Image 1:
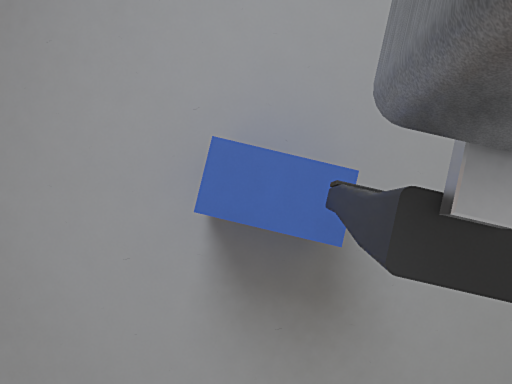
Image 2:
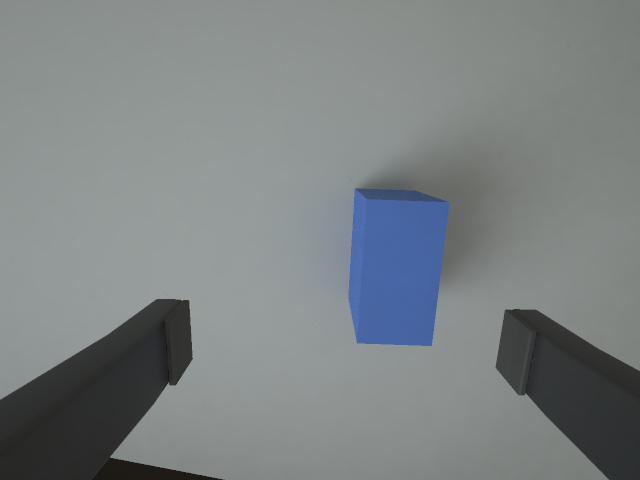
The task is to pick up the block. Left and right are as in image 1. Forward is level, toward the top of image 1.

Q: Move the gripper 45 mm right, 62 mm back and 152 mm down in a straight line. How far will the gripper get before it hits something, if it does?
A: All the way
